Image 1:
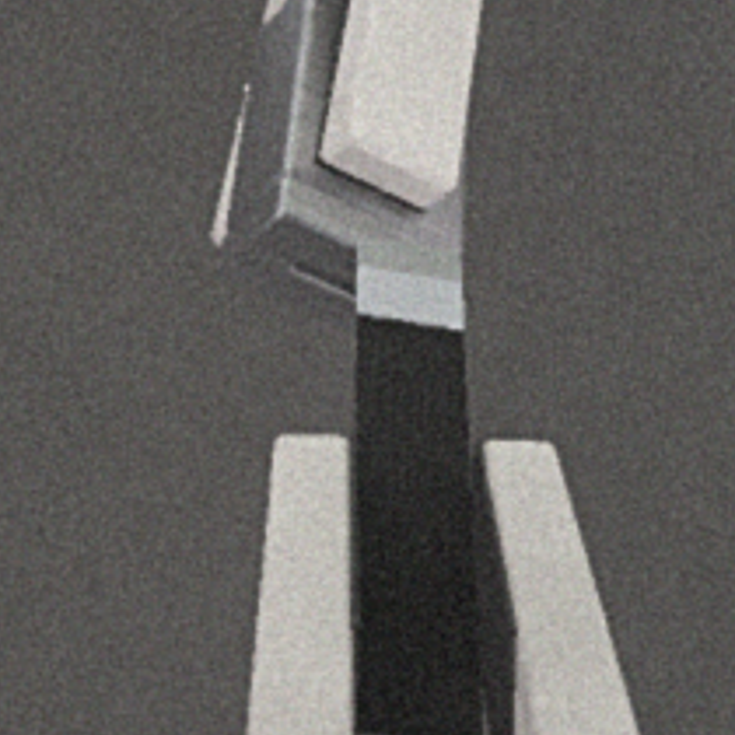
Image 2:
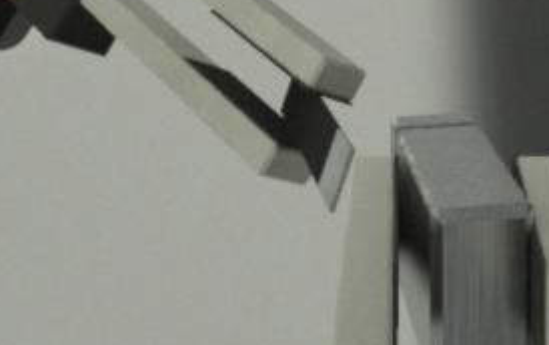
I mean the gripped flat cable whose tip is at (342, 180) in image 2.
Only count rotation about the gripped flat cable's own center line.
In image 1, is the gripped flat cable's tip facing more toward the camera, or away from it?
Away

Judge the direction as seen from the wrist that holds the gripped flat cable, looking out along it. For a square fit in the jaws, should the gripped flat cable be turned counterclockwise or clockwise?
Counterclockwise

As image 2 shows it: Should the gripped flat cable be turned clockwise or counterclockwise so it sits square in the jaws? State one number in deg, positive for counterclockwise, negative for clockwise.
-10.9
